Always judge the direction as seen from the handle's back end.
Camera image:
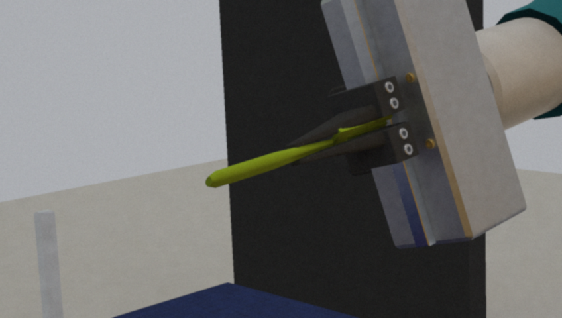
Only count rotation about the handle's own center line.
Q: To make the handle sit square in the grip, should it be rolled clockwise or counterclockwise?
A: counterclockwise

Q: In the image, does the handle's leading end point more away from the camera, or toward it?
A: toward
